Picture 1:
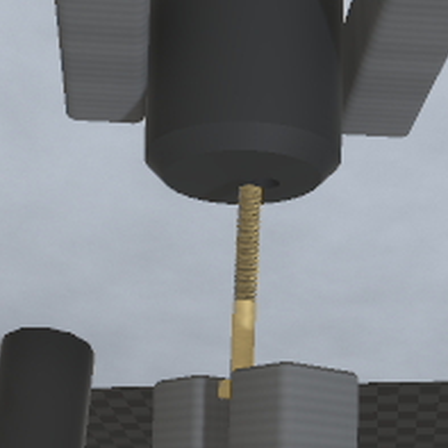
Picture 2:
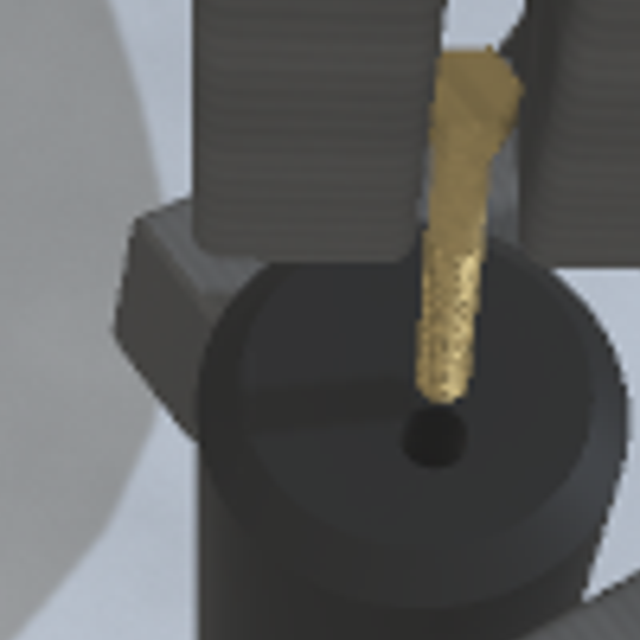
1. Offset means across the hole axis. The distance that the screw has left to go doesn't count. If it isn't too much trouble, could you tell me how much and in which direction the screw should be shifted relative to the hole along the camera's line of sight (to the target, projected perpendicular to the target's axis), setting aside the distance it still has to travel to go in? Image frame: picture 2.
2.9 mm toward the camera
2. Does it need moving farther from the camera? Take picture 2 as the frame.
No.
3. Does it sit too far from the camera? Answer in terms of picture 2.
Yes.
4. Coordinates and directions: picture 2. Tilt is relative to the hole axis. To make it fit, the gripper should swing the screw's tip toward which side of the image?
Left
